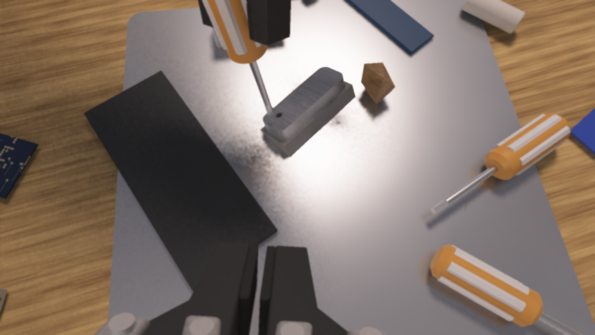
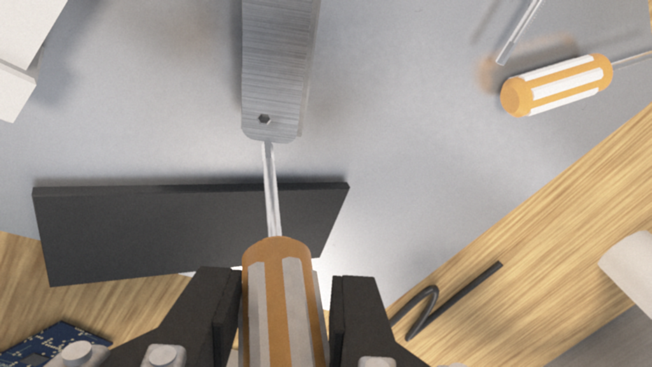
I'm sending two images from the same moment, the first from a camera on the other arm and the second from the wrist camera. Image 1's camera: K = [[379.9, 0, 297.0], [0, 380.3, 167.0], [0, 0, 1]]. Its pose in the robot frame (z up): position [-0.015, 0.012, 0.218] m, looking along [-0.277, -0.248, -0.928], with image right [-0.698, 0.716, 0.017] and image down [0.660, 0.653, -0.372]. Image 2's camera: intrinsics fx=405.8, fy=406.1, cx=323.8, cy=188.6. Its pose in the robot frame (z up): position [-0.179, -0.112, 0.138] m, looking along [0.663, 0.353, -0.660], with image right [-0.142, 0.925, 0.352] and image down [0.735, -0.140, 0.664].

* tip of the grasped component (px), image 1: (270, 113)
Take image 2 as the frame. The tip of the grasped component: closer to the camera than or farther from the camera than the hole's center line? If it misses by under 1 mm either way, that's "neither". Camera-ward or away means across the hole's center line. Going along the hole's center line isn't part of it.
farther
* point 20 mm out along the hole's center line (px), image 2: (255, 151)
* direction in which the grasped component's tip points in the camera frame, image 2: [-0.15, -0.70, 0.70]
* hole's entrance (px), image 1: (278, 114)
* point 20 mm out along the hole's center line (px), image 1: (268, 90)
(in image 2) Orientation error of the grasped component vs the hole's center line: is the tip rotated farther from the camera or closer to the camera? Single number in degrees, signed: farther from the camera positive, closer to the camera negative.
0
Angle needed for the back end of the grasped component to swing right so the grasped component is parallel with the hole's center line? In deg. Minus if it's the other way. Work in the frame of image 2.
-11
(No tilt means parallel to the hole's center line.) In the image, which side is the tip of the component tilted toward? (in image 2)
Left
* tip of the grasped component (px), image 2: (267, 144)
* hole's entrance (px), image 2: (263, 119)
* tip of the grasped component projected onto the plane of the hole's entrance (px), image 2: (269, 133)
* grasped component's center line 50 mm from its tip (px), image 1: (248, 51)
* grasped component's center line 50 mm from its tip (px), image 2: (276, 254)
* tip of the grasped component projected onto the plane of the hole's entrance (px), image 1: (274, 122)
